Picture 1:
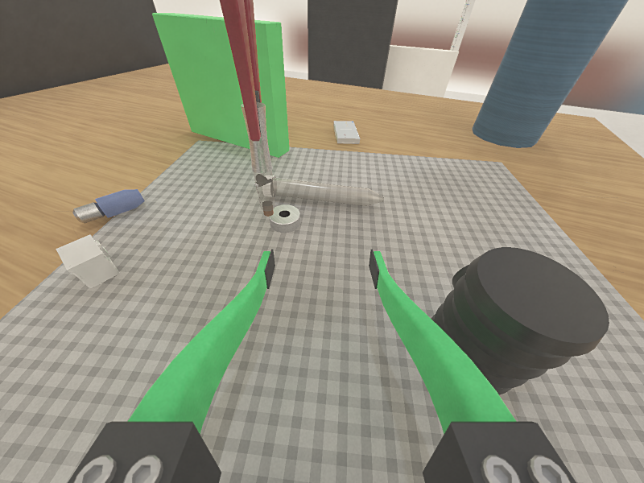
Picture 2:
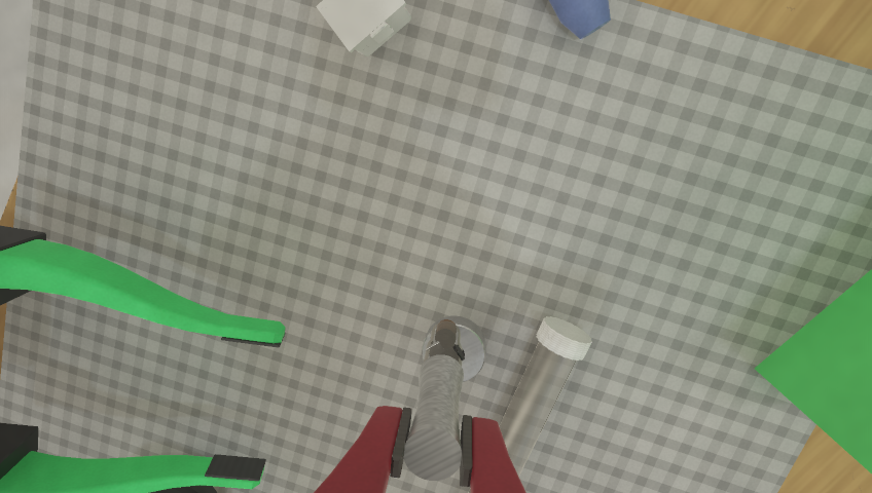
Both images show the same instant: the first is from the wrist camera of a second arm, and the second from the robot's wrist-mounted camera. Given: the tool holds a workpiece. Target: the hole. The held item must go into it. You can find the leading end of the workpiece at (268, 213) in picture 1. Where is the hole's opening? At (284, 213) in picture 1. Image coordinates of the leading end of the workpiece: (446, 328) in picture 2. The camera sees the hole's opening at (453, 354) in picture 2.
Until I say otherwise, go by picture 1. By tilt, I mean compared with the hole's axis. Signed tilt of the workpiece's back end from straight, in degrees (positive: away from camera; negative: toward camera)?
+3°
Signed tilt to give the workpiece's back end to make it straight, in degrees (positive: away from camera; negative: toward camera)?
-3°
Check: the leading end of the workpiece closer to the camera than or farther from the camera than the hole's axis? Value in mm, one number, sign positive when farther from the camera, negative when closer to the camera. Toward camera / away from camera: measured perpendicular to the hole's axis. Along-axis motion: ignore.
-1.9
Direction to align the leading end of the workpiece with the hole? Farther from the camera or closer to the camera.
Farther
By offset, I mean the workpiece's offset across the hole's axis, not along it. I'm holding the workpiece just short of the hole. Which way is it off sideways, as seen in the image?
Left.
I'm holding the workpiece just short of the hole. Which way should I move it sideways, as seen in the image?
Right.
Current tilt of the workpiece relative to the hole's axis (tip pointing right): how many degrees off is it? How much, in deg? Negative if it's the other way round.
0
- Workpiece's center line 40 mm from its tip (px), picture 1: (260, 154)
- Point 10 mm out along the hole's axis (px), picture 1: (283, 201)
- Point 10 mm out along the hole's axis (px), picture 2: (450, 368)
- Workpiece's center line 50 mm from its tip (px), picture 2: (437, 414)
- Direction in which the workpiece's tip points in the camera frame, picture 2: [0.06, -0.22, 0.97]
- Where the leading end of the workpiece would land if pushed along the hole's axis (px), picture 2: (447, 325)
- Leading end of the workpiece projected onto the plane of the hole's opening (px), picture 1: (269, 217)
